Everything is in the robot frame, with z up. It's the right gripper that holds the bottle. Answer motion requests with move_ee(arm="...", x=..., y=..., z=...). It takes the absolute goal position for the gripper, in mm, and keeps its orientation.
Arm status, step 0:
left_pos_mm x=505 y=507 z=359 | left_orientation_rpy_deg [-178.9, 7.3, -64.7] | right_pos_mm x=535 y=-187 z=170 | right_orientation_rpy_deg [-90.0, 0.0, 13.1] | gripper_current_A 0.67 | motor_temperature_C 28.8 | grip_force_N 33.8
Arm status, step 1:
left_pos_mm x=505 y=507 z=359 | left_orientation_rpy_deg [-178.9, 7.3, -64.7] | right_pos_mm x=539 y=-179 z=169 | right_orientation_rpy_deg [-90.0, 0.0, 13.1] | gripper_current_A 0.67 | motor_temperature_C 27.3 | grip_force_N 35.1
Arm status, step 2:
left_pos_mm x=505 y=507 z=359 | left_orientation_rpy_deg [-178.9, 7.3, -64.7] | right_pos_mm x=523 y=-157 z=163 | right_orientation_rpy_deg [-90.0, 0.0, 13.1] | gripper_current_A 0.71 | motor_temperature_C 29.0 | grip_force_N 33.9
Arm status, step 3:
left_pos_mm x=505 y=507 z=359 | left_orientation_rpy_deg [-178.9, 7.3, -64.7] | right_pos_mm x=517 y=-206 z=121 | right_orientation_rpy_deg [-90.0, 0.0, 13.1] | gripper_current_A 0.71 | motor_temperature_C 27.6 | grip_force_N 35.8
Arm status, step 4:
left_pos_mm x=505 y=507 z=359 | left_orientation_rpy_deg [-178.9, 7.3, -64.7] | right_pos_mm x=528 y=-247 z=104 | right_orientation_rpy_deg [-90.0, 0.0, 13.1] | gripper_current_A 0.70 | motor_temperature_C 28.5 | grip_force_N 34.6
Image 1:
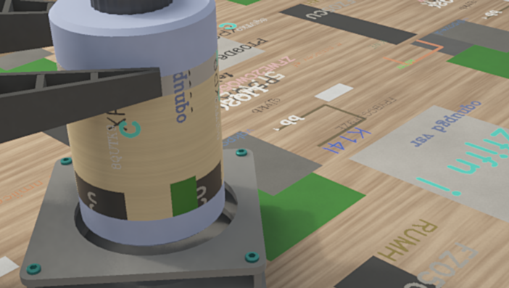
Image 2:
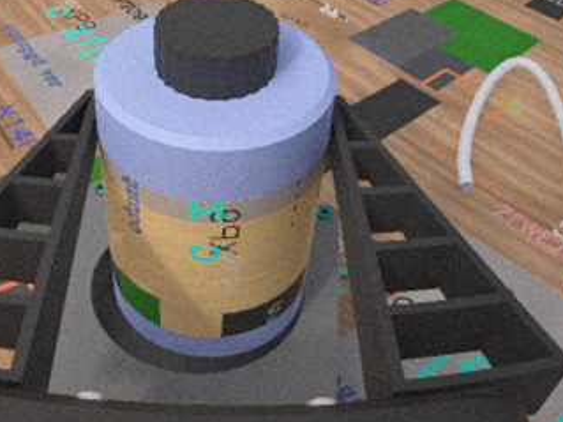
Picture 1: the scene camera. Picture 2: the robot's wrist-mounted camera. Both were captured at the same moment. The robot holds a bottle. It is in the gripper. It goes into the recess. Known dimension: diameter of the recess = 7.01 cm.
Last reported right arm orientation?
[-90.0, 0.0, 13.1]
